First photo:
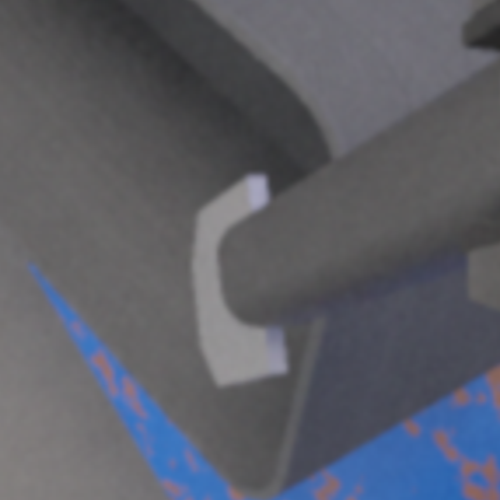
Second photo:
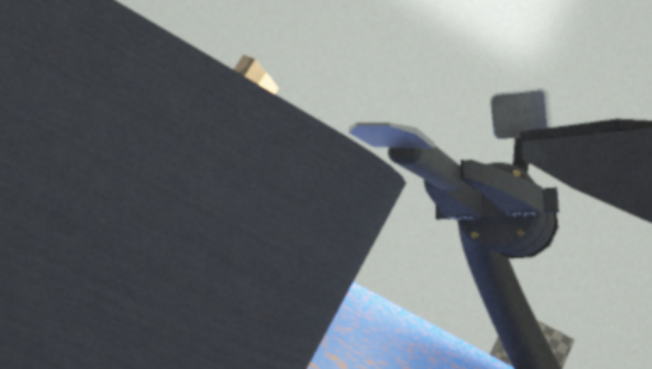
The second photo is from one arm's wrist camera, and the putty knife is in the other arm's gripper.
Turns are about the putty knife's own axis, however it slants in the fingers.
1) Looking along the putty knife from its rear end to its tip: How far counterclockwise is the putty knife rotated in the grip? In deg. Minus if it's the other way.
6.8
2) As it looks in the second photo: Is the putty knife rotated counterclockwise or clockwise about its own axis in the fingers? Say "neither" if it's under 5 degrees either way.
clockwise
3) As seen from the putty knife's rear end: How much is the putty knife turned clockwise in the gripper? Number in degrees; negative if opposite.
-6.8
